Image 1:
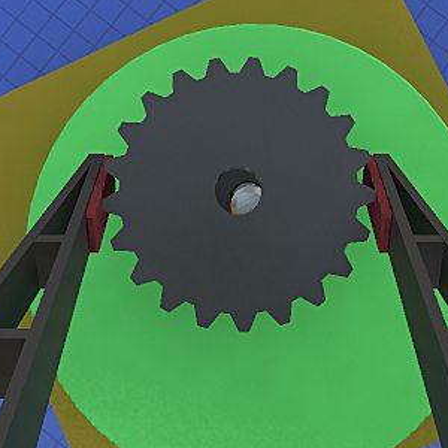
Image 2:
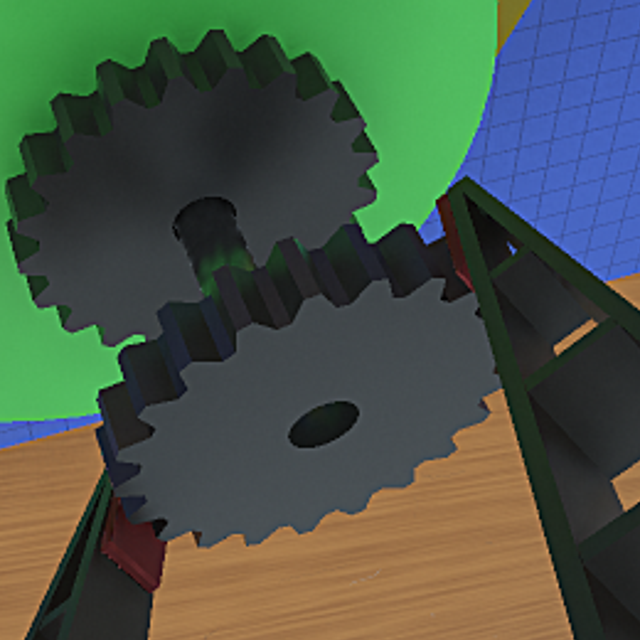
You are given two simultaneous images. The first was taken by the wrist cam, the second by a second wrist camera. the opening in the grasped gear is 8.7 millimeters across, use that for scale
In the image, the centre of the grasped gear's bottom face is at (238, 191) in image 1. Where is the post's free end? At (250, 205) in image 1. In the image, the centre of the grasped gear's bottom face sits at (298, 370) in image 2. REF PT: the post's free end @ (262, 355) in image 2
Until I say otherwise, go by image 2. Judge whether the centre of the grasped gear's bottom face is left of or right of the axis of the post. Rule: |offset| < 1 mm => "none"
right

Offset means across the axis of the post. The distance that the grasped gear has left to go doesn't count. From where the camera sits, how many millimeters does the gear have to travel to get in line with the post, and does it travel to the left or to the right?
3.2 mm, to the left

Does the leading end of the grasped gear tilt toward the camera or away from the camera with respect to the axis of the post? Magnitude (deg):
4° toward

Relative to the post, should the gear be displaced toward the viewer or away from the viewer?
Toward the viewer

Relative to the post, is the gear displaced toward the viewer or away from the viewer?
Away from the viewer

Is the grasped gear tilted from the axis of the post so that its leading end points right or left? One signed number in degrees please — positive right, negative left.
0
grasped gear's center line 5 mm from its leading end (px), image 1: (238, 190)
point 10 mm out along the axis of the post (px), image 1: (251, 208)
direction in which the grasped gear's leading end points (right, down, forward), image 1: [-0.02, 0.17, 0.99]
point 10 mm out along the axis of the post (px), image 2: (290, 420)
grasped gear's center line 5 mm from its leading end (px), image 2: (314, 403)
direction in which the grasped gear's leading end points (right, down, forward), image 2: [-0.36, -0.70, 0.62]
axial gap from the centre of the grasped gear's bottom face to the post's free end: 2.9 mm
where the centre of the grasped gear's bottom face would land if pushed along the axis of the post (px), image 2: (290, 352)
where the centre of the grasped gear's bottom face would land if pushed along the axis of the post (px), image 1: (238, 191)

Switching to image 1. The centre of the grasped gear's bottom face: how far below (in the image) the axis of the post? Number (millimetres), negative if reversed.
-2.8
